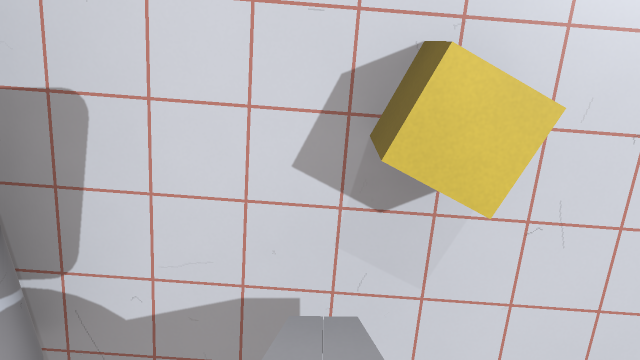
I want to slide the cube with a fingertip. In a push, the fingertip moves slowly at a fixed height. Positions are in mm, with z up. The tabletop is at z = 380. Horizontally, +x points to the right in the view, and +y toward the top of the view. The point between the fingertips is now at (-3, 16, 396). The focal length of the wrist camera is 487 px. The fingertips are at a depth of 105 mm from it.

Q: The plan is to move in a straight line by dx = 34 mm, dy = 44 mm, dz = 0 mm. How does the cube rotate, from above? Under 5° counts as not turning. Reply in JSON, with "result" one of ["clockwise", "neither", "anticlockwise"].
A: {"result": "anticlockwise"}

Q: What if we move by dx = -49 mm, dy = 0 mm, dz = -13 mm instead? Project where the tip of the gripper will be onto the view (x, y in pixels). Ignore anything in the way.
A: (119, 312)
